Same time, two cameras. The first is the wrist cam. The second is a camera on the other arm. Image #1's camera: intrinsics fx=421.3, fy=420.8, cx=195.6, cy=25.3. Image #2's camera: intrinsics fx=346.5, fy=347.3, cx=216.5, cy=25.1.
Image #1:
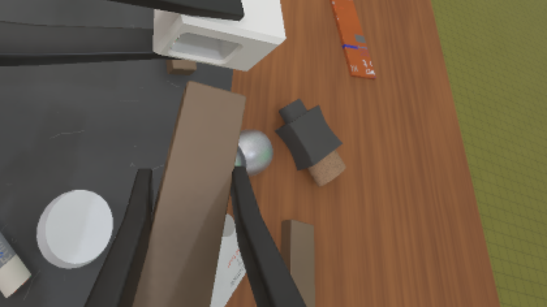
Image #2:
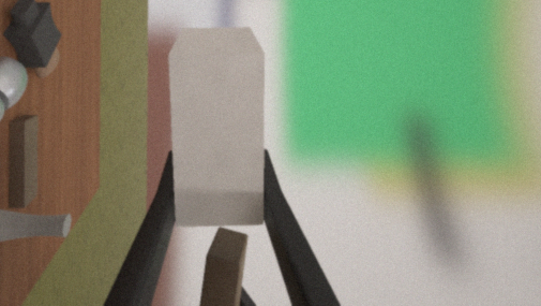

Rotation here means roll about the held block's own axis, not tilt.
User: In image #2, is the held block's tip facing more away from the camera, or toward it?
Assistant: toward
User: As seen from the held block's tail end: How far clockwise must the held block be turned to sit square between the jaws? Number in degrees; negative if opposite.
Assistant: -10
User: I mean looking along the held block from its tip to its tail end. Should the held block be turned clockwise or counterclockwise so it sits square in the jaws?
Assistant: clockwise
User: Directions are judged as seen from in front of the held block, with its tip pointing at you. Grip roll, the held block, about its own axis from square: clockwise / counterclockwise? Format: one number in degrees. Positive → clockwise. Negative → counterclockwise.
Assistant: -10
